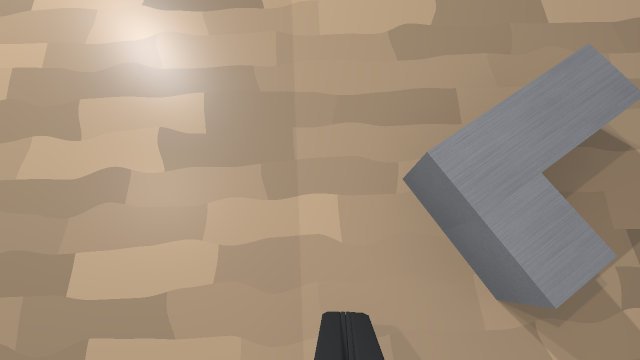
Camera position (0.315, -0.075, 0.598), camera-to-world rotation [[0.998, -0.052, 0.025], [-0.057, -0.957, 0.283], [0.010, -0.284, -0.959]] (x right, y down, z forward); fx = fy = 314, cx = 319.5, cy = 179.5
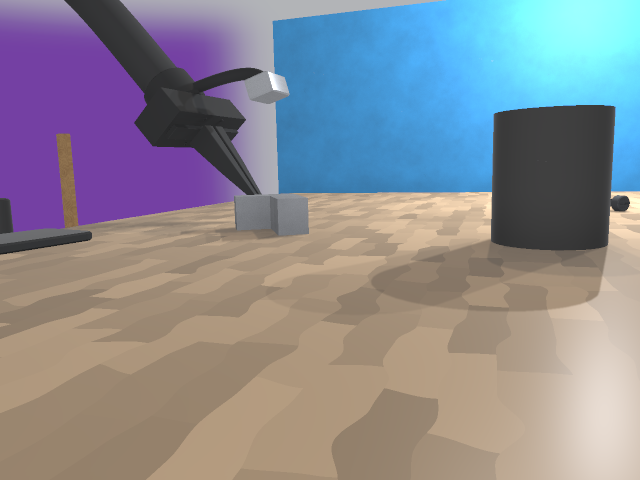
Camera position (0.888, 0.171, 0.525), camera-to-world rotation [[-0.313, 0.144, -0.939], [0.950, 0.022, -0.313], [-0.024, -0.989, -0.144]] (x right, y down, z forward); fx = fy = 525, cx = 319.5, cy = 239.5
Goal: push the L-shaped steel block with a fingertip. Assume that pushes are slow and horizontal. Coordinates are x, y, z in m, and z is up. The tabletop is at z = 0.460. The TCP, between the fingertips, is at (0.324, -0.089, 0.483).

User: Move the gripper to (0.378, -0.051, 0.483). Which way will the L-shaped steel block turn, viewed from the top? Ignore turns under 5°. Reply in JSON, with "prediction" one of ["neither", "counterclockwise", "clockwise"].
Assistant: {"prediction": "neither"}

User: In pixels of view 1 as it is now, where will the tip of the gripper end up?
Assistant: (480, 197)
